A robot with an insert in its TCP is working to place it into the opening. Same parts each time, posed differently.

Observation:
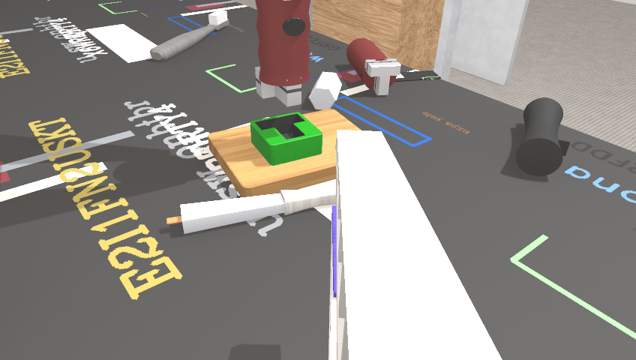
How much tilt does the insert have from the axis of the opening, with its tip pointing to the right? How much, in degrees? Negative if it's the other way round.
0
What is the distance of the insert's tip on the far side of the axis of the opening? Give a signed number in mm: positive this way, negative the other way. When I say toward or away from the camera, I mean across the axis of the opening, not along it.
0.0
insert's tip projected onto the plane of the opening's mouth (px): (285, 127)

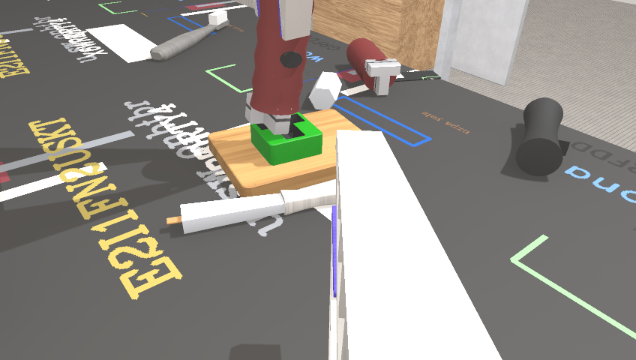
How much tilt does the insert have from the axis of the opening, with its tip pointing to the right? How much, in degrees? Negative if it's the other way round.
-8
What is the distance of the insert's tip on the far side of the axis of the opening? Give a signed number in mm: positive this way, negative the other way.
-3.2
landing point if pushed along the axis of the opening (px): (272, 130)

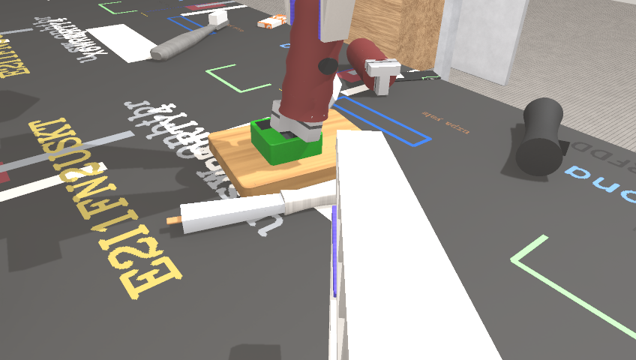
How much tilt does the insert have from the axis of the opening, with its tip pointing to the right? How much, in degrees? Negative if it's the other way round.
-10
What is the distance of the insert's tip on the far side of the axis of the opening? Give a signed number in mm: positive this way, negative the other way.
-10.4
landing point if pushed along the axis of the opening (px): (299, 136)

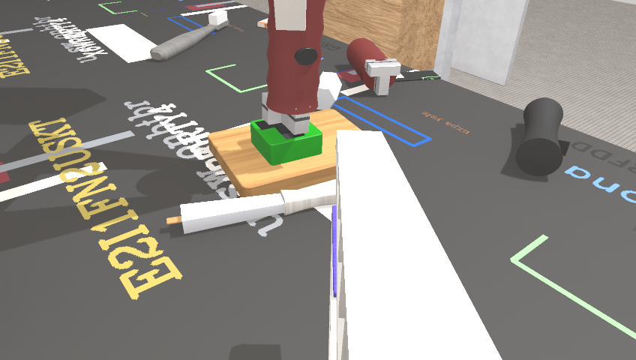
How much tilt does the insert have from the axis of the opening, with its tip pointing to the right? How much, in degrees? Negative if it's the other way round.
-3
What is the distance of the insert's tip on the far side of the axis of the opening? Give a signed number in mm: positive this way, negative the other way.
-11.6
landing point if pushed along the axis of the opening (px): (291, 137)

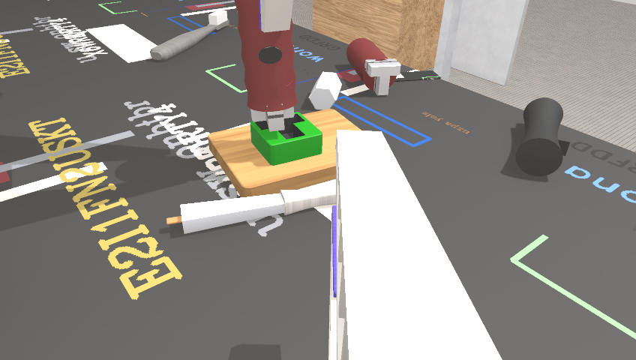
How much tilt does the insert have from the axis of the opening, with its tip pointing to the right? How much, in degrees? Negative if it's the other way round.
+3
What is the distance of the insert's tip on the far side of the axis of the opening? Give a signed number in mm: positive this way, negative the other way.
-2.4
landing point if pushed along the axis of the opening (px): (274, 129)

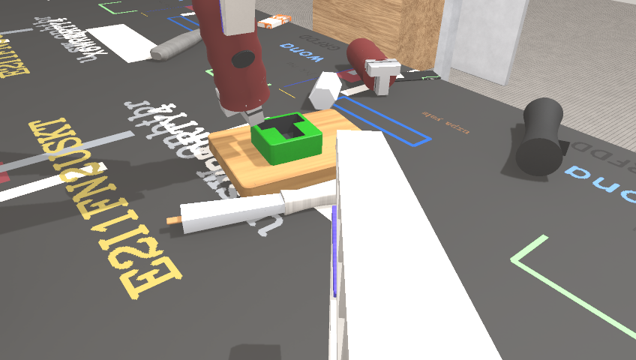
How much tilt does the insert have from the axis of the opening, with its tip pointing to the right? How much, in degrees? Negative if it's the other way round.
+7
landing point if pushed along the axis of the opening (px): (250, 126)

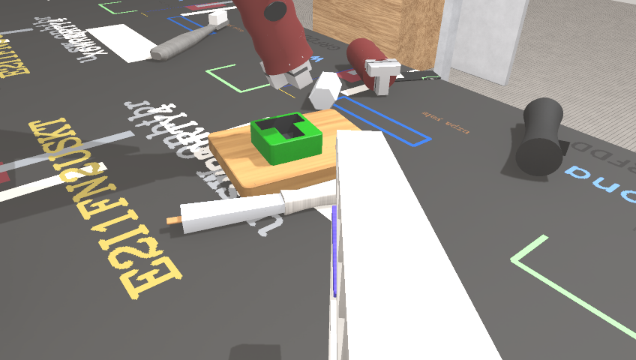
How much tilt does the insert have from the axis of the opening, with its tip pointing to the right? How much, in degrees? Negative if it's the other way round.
+22
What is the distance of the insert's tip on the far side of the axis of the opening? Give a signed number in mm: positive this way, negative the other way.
+3.7
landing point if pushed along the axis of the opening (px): (297, 124)
